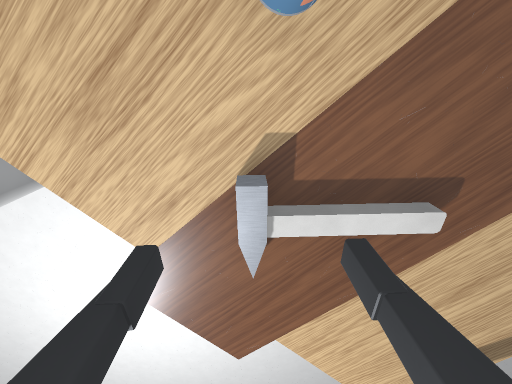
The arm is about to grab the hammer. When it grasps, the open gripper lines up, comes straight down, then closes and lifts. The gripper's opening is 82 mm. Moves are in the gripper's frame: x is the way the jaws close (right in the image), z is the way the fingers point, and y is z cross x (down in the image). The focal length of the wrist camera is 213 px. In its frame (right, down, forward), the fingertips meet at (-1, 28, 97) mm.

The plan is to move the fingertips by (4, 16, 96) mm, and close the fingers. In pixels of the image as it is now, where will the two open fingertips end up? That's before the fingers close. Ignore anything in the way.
(209, 195) and (300, 192)

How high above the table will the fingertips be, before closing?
13 mm

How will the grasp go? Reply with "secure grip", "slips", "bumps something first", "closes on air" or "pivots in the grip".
secure grip

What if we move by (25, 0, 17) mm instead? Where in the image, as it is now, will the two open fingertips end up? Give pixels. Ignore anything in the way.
(221, 232) and (375, 228)

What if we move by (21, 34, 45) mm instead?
(224, 249) and (338, 245)

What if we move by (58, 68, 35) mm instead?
(276, 292) and (386, 288)

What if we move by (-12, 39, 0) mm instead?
(154, 315) and (309, 309)
